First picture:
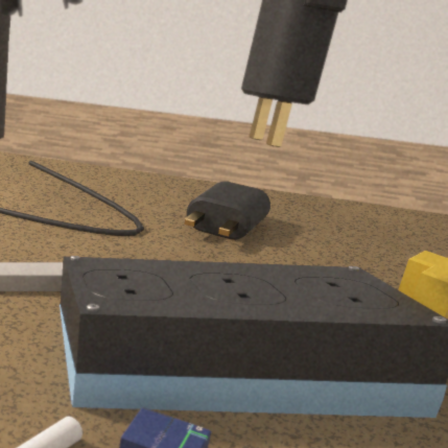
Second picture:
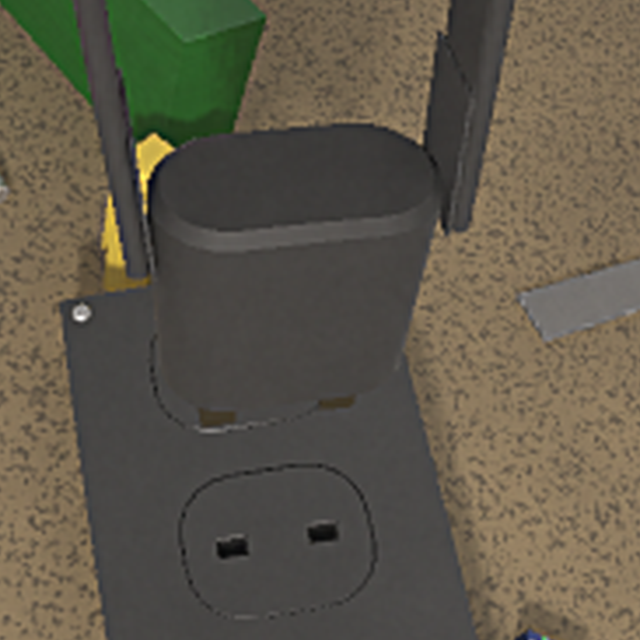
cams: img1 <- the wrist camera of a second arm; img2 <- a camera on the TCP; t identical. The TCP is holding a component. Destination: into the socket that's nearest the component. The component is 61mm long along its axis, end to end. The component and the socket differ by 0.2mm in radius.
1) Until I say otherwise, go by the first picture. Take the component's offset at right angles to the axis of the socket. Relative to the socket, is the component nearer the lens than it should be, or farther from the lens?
Farther
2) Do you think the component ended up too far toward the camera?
No
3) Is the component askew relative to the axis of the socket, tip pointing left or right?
left
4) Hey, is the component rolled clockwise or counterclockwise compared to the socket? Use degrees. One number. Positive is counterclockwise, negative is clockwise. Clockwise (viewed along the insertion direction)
0
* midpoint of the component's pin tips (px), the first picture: (264, 142)
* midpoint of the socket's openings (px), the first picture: (236, 287)
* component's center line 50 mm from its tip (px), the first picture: (297, 13)
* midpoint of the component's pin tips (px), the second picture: (276, 408)
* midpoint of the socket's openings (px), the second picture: (277, 539)
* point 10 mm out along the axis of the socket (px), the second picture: (280, 524)
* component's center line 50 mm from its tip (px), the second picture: (293, 224)
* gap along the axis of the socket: 62.6 mm
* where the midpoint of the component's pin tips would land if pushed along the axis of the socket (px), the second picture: (263, 527)
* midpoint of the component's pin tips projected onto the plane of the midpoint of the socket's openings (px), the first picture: (242, 286)
